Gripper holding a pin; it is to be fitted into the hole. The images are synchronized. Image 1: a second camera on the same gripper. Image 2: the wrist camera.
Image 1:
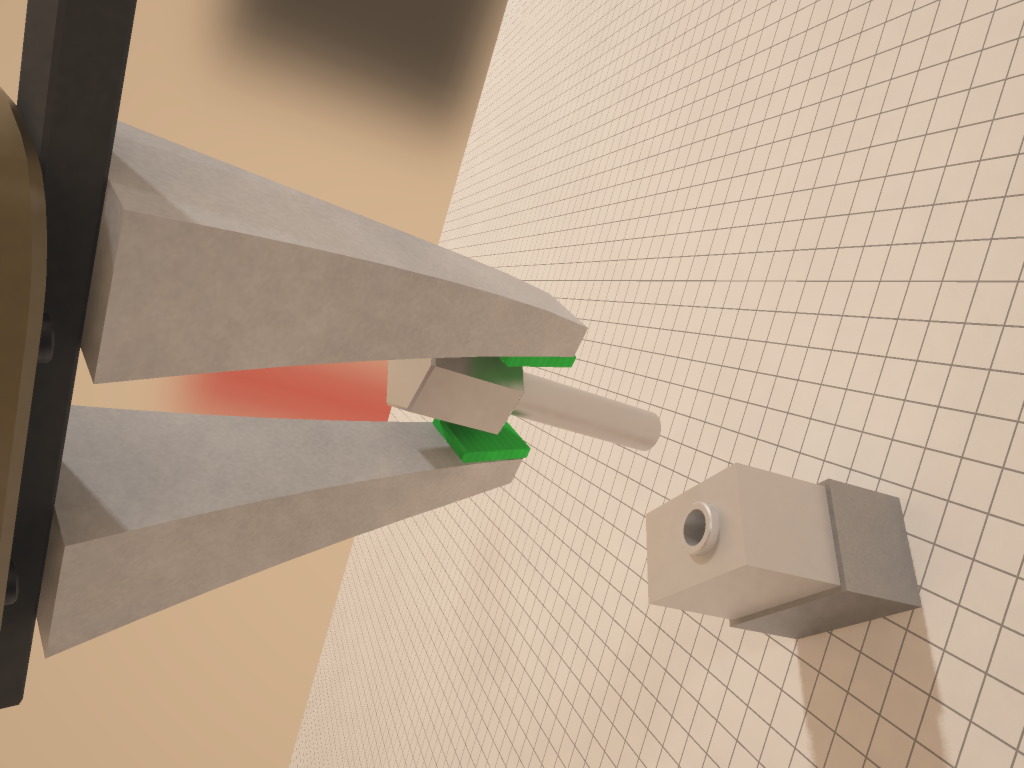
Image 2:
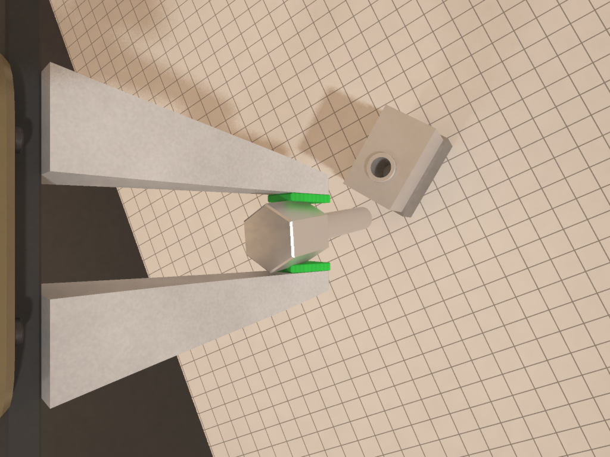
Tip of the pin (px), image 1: (649, 432)
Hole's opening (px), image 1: (694, 527)
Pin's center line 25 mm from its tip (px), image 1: (558, 405)
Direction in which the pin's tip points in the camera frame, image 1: [0.82, 0.25, 0.52]
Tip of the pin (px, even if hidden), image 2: (362, 217)
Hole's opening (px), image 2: (380, 167)
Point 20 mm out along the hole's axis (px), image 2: (368, 161)
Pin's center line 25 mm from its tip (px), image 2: (329, 225)
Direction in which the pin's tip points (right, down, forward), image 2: [0.56, -0.12, 0.82]
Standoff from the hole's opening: 24.5 mm
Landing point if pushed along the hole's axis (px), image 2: (378, 219)
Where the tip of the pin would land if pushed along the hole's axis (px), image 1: (743, 457)

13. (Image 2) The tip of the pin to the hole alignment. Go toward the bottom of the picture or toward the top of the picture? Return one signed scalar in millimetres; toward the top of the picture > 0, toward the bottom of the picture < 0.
22.1

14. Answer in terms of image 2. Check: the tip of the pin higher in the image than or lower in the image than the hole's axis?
Lower

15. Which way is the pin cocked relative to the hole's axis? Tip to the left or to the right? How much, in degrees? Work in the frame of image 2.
11° right

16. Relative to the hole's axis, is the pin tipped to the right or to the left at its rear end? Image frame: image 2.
Left

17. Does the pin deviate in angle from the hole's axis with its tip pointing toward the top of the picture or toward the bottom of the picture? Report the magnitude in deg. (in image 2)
7° up

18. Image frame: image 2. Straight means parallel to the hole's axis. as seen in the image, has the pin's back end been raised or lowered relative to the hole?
it's been lowered.

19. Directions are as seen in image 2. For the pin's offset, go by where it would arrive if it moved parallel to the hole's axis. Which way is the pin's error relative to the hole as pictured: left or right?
Left

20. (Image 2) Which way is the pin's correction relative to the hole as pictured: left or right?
Right

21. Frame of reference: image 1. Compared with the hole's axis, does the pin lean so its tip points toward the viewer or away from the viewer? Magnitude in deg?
13° away

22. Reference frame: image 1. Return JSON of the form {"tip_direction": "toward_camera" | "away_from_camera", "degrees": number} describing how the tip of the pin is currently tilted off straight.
{"tip_direction": "away_from_camera", "degrees": 13}

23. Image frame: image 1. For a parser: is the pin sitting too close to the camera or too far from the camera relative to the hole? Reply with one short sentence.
It is too close to the camera.

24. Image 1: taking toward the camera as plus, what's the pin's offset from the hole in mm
+12.4 mm

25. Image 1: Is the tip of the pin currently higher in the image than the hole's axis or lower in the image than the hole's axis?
Higher

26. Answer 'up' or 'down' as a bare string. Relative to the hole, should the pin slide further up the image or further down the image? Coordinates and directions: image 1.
down
